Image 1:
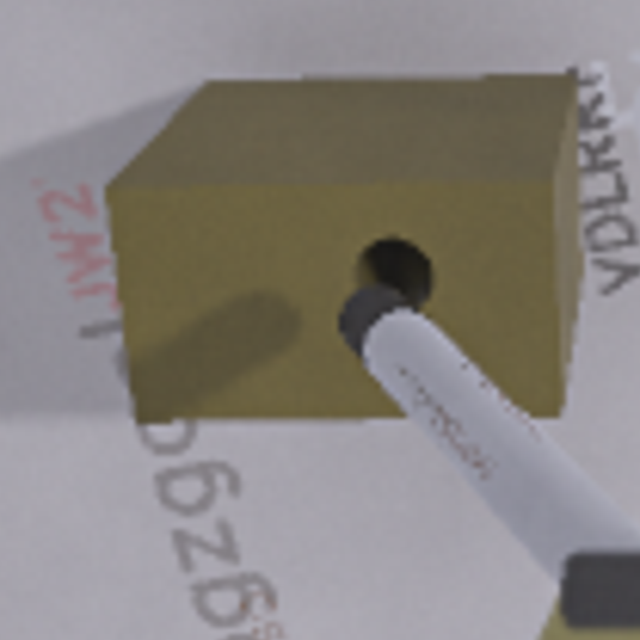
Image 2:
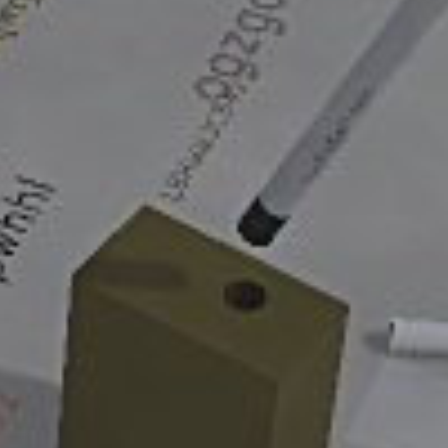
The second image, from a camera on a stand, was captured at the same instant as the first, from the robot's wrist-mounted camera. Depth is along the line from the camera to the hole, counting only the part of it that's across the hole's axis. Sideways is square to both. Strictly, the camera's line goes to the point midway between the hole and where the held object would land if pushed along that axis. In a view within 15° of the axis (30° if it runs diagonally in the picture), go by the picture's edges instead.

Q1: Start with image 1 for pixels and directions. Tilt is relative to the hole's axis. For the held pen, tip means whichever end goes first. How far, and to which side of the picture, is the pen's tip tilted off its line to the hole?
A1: 18° to the left
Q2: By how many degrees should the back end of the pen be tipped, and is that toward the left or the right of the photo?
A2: 18°, toward the left.
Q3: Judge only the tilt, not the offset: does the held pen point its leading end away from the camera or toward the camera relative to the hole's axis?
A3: away
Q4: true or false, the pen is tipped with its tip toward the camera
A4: false
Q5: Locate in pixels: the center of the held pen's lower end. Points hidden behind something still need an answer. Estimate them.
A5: (373, 318)
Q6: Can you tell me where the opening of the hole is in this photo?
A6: (394, 277)
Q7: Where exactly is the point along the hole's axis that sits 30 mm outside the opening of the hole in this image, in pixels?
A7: (355, 370)
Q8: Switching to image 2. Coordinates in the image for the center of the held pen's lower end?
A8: (253, 233)
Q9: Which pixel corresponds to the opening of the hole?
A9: (245, 295)
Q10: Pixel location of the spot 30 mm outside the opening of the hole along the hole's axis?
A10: (259, 177)
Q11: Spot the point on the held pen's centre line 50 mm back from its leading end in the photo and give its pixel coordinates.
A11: (368, 79)
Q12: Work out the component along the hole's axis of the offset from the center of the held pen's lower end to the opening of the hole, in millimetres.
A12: 16 mm
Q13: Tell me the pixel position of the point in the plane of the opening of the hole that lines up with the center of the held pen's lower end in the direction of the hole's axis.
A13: (245, 293)
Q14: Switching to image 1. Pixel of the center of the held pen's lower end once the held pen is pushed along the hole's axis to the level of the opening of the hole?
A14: (392, 273)
